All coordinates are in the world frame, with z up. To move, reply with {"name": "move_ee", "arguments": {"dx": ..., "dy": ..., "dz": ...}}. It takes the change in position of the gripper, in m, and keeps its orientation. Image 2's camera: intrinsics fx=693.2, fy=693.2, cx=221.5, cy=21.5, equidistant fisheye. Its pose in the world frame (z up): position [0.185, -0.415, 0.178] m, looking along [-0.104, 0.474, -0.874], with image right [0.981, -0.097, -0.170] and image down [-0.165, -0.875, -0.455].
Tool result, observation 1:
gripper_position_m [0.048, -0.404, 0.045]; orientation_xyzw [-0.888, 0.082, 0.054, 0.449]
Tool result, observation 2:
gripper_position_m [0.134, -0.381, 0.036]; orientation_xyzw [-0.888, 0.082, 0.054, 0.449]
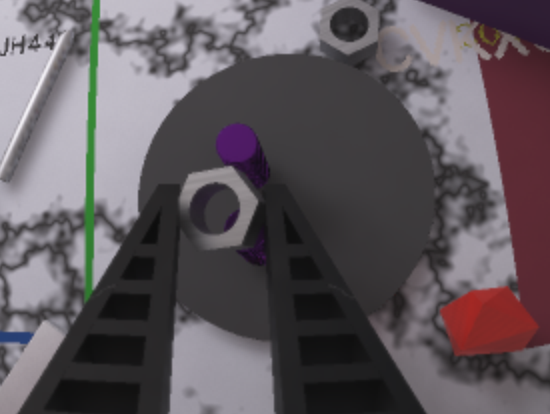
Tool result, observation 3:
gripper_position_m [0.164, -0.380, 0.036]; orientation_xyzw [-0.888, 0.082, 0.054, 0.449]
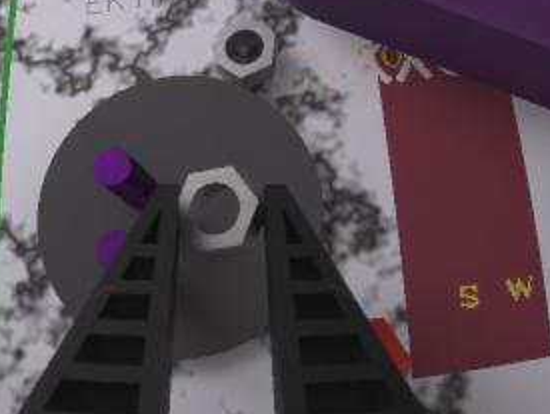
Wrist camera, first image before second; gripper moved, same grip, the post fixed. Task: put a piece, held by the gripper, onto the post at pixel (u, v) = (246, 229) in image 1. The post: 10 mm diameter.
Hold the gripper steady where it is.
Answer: {"name": "move_ee", "arguments": {"dx": 0.000, "dy": 0.000, "dz": 0.000}}

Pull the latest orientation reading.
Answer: [-0.888, 0.082, 0.054, 0.449]

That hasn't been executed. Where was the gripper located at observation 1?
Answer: [0.048, -0.404, 0.045]
